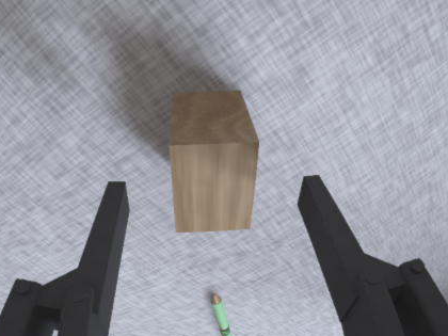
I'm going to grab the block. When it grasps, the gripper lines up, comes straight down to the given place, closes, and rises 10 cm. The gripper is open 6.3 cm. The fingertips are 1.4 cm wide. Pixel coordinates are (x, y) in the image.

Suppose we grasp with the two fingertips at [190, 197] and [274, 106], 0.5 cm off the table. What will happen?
It slips out as the fingers close.
